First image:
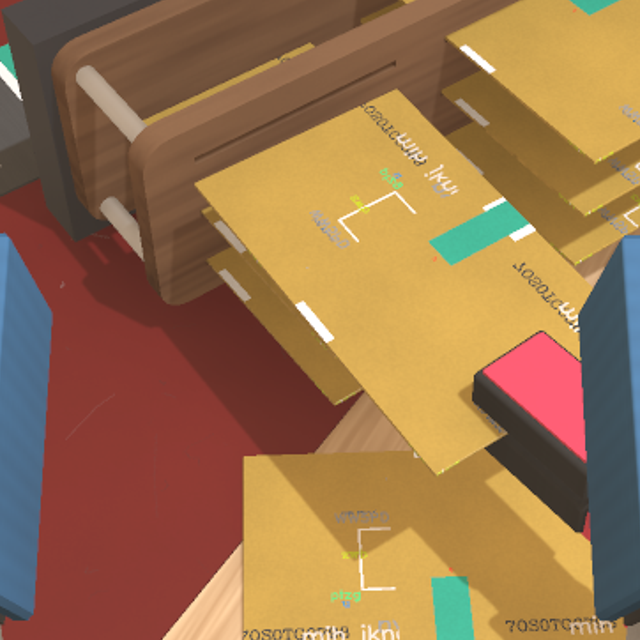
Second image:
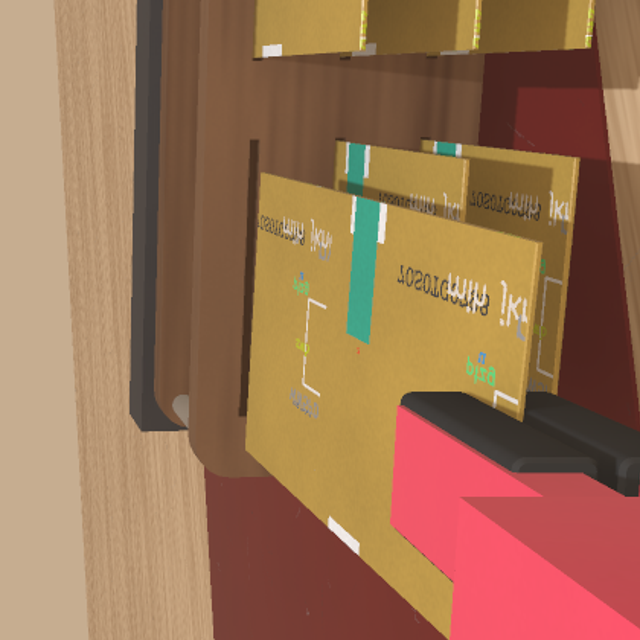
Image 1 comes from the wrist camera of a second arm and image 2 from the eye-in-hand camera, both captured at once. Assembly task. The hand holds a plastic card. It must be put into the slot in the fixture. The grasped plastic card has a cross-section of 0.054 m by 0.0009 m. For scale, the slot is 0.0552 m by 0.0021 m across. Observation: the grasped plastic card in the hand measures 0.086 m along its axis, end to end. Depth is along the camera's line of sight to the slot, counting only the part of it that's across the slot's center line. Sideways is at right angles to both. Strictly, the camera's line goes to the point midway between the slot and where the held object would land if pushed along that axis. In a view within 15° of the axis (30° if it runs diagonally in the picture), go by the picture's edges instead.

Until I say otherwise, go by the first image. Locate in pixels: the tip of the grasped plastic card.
(298,135)

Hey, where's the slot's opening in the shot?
(298,111)

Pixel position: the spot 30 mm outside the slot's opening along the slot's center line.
(378,188)

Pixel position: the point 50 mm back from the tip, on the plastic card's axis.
(434,285)

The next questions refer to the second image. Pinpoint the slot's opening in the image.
(248,281)

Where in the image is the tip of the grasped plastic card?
(254,314)

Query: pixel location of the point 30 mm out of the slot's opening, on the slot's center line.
(299,311)

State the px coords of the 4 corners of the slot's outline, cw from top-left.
(249,140), (259,140), (248,415), (238,415)

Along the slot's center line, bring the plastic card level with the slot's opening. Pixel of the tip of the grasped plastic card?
(244,306)

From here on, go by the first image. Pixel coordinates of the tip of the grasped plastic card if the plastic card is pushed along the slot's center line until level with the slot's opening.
(279,117)

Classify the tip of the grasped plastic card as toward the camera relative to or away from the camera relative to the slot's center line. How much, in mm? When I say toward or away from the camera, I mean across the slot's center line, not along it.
Toward, 3.3 mm

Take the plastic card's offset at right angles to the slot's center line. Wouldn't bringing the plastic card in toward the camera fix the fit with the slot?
No

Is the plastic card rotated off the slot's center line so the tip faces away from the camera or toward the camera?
Toward

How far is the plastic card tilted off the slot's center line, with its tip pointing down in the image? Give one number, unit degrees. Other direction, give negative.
-3

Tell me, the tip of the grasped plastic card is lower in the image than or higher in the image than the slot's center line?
Lower

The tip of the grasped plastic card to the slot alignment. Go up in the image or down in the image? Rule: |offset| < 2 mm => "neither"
Up

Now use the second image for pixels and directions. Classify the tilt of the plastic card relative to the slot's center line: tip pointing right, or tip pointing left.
Left

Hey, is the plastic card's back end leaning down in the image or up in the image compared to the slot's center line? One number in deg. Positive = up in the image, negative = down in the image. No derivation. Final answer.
-1

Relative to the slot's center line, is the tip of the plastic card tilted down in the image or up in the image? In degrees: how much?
Up, 1 degree
